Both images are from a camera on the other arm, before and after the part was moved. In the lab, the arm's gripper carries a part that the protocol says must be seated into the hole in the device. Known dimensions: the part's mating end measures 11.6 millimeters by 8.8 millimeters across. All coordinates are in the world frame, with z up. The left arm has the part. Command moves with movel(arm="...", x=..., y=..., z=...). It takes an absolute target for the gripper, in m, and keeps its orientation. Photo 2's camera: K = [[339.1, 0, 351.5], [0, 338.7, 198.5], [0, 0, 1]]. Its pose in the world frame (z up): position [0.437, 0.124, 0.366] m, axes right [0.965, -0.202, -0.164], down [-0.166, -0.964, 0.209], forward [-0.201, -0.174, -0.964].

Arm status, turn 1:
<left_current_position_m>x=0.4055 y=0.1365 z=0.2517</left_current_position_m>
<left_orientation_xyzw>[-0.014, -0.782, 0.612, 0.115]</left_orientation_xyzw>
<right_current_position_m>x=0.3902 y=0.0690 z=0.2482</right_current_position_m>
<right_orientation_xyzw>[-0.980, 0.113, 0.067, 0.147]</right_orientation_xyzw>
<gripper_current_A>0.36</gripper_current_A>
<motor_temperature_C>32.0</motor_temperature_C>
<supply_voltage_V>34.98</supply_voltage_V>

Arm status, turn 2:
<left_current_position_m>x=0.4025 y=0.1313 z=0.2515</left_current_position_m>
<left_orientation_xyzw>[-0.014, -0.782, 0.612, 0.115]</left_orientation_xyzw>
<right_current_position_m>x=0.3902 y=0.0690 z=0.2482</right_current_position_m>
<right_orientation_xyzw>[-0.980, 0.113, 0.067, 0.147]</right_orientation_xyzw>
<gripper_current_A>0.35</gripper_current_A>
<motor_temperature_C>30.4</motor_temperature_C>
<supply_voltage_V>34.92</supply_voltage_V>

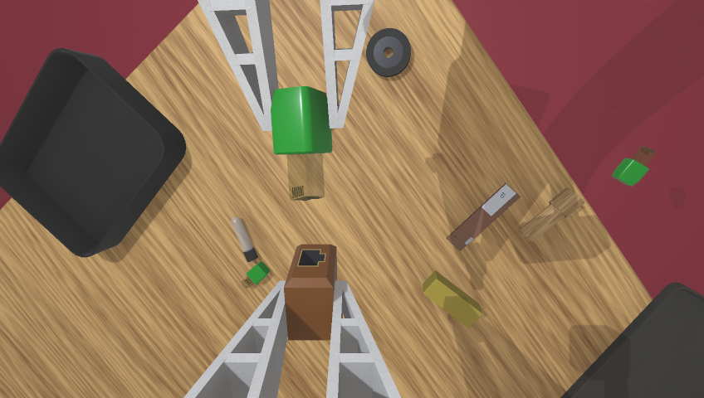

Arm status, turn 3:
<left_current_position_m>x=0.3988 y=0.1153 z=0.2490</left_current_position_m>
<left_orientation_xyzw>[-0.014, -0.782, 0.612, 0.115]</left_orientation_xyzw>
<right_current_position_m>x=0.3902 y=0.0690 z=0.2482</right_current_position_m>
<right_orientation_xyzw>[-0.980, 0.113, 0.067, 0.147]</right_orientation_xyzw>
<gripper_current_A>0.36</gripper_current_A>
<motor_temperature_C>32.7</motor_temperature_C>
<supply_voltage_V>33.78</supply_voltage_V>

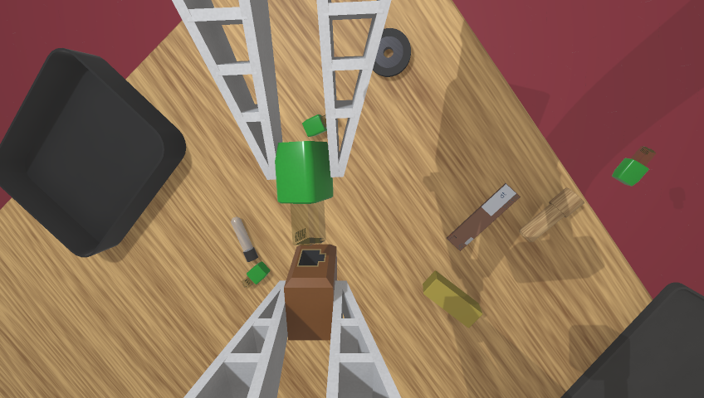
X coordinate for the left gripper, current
0.3988
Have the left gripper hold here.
movel(arm="left", x=0.3988, y=0.1153, z=0.2490)
